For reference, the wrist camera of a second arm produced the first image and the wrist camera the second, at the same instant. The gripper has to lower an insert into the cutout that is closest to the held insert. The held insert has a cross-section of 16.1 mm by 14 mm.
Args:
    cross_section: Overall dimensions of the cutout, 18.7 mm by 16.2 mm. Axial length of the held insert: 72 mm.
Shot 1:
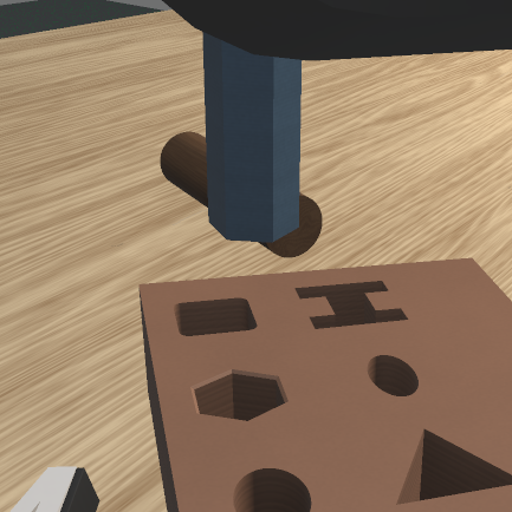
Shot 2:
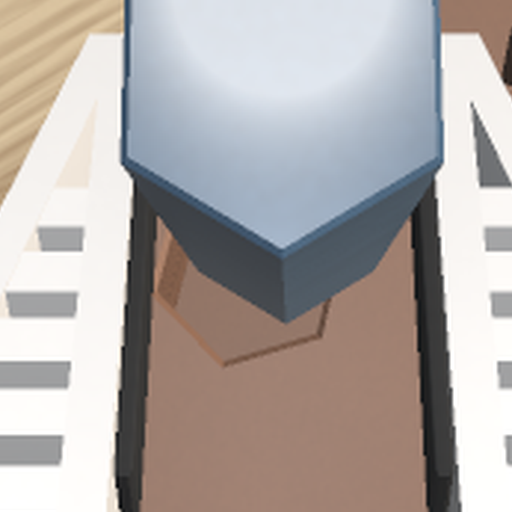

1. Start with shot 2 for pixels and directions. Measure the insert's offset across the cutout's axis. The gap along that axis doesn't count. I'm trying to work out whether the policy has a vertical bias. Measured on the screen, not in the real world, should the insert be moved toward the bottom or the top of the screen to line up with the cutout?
Top

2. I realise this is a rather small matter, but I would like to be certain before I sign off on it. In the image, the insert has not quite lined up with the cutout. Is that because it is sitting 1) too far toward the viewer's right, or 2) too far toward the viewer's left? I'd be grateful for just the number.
1

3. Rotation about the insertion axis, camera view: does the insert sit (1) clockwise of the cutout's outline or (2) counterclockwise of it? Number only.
2

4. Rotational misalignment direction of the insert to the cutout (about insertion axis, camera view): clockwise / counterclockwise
counterclockwise

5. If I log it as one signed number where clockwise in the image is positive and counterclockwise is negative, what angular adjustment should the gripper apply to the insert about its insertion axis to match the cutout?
14.1°

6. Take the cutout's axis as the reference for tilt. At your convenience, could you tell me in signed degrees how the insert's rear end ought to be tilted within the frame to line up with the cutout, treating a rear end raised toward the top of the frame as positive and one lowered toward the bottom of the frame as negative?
+2.7°

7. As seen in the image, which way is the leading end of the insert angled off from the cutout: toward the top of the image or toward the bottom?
top
